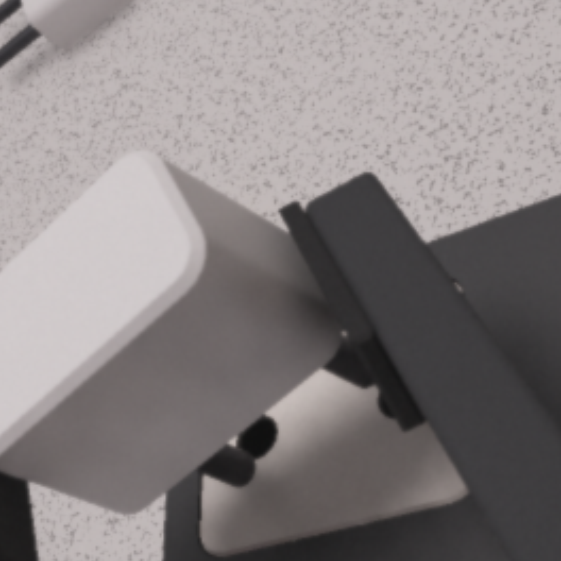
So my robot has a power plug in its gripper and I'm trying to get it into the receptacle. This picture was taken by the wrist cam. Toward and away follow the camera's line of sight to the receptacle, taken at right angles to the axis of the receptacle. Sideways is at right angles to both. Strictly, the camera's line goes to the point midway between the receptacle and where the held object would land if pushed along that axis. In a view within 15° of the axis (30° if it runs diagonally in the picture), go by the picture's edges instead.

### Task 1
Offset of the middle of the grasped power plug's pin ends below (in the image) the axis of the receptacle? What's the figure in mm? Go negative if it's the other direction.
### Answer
2.0
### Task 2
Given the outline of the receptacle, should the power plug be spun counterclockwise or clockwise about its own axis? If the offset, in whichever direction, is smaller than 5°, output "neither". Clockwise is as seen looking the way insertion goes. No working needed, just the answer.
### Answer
clockwise
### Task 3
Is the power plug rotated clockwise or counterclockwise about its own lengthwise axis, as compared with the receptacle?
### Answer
counterclockwise
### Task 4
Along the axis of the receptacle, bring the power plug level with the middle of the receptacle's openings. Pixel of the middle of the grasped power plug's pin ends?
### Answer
(322, 435)
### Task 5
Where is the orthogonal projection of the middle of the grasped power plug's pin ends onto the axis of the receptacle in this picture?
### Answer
(308, 403)
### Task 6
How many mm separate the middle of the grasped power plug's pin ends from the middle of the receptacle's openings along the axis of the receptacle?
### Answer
3.5 mm
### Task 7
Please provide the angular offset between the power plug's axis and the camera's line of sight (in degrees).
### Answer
37
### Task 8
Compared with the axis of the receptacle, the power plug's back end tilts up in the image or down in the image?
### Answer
down
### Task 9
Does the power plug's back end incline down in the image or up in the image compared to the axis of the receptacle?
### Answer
down
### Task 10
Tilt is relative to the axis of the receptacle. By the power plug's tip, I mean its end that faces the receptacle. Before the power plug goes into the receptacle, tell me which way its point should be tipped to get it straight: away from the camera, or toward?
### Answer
Toward
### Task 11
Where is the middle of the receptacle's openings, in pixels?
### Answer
(326, 417)
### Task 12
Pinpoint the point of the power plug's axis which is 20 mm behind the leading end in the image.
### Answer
(195, 370)
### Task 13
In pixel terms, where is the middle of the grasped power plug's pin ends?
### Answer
(304, 421)
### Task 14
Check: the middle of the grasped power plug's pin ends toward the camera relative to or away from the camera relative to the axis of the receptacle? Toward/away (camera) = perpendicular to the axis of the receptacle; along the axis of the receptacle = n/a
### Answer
toward
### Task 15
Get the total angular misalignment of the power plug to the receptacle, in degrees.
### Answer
11
